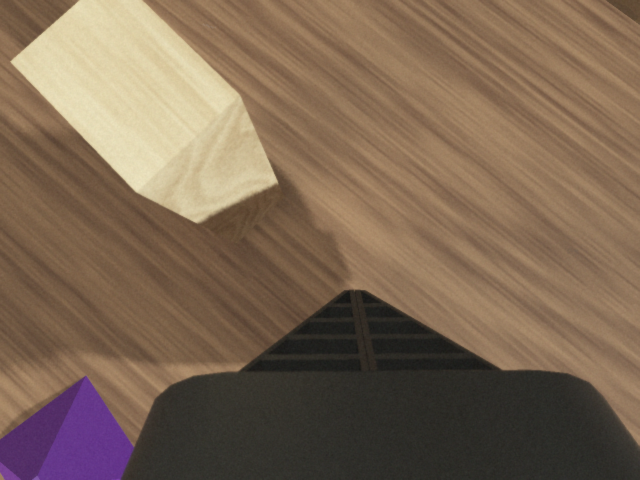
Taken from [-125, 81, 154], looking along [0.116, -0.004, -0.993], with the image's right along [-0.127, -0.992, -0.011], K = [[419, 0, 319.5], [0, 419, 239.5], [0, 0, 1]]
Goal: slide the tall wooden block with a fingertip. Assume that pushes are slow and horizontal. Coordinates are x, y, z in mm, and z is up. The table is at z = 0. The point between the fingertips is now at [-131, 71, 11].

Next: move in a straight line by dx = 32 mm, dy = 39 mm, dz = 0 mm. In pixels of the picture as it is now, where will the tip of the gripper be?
[231, 223]

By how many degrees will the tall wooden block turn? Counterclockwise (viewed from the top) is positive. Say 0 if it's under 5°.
-19

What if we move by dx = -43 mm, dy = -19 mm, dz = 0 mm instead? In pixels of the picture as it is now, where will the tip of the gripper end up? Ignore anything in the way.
[429, 427]
